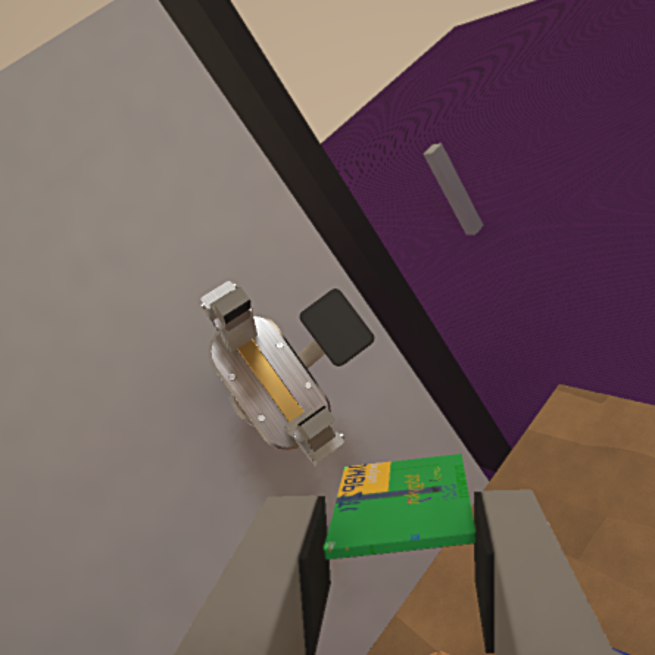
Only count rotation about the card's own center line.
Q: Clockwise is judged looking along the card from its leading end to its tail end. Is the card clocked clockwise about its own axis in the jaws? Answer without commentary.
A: Yes
